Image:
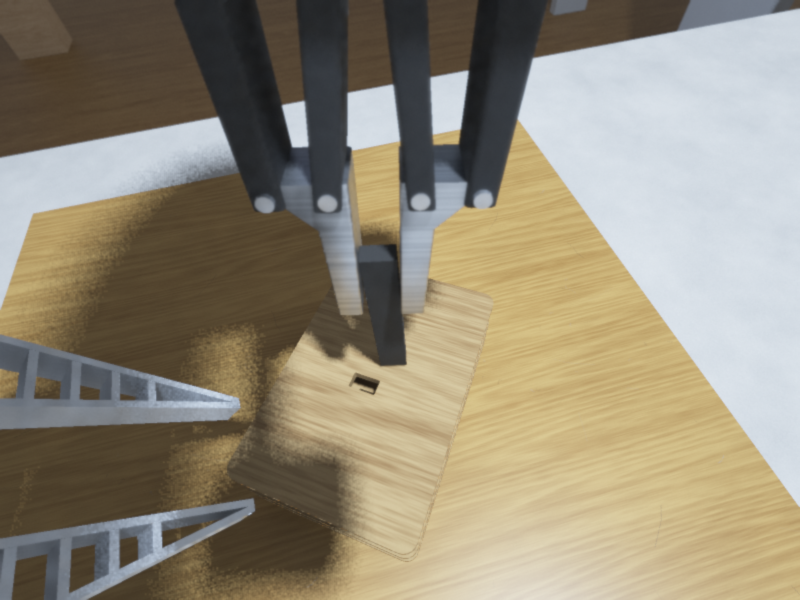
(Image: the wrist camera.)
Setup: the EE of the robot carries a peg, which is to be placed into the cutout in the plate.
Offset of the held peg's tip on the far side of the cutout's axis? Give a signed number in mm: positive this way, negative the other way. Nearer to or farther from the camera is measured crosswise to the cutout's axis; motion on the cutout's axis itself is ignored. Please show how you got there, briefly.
Bottom at (393, 358), cutout at (364, 383)
Gap along the axis ≈ 1.5 mm
Pushed straight in, it lands at (393, 360)
Its miss has a component of 16.5 px farther from the camera
Scale that way ≈ 2.1 px/mm
Offset = 16.5 / 2.1 = 7.9 mm
Final answer: 7.9

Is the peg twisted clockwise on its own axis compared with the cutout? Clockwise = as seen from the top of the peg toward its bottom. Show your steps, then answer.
Across its bottom, its midline runs from (380, 359) to (406, 358)
Matched to the cutout, that would run from (381, 354) to (405, 362)
So it's rolled about 22° counterclockwise
Final answer: No

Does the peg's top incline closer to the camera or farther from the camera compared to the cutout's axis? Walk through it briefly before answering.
Bottom at (393, 358)
50 mm back along its center line: (384, 295)
If it were straight, that would be at (385, 291)
The difference has a component of 3.6 px closer to the camera
At about 2.37 px/mm, that's 3.6 / 2.37 = 1.5 mm
Its top leans asin(1.5 / 50) = 2° that way, so its bottom points farther from the camera
Final answer: Closer
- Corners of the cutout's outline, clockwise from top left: (354, 372), (380, 380), (374, 395), (348, 386)
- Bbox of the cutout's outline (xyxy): [348, 372, 380, 395]
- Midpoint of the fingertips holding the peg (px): (382, 293)
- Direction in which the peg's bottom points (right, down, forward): [0.05, 0.54, 0.84]
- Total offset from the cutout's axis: 16.4 mm
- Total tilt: 2 degrees
